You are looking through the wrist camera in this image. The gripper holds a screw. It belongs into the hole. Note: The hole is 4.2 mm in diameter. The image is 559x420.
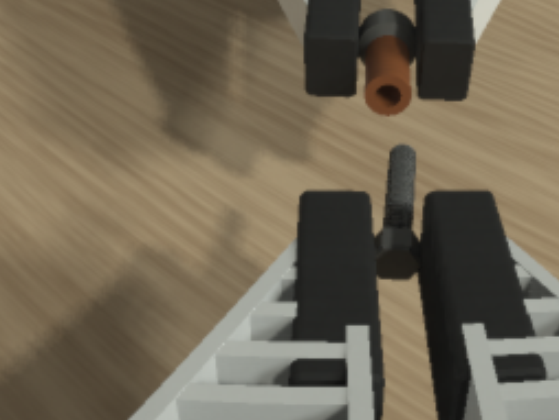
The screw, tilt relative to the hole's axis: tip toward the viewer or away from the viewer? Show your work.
Tip at (402, 154)
20 mm back along its center line: (395, 250)
If it were straight, that would be at (405, 243)
The difference has a component of 7.5 px away from the viewer
At about 5.96 px/mm, that's 7.5 / 5.96 = 1.3 mm
Its back end leans asin(1.3 / 20) = 4° that way, so its tip points toward the viewer
Answer: Toward

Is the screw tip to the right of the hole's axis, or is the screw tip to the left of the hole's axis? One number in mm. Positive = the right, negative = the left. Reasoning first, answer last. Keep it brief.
Tip at (402, 154), hole at (387, 96)
Gap along the axis ≈ 14.0 mm
Pushed straight in, it lands at (401, 104)
Its miss has a component of 13.0 px to the right
Scale that way ≈ 6.28 px/mm
Offset = 13.0 / 6.28 = 2.1 mm
Answer: +2.1

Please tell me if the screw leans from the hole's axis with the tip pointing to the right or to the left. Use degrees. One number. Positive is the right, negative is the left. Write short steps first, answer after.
Tip at (402, 154)
20 mm back along its center line: (395, 250)
If it were straight, that would be at (405, 243)
The difference has a component of 9.9 px to the left
At about 7.99 px/mm, that's 9.9 / 7.99 = 1.2 mm
Its back end leans asin(1.2 / 20) = 3° that way, so its tip points to the right
Answer: +3

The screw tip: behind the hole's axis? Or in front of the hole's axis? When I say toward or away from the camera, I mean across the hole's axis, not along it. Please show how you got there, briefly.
Tip at (402, 154), hole at (387, 96)
Gap along the axis ≈ 14.0 mm
Pushed straight in, it lands at (401, 104)
Its miss has a component of 9.3 px away from the viewer
Scale that way ≈ 5.4 px/mm
Offset = 9.3 / 5.4 = 1.7 mm
Answer: Behind

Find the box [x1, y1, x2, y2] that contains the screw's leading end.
[389, 143, 416, 164]

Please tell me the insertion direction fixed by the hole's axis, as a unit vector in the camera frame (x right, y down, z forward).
[0.04, -0.42, 0.91]

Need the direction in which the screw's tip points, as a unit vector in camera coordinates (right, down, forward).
[0.10, -0.47, 0.88]

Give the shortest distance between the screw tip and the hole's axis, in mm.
2.7 mm
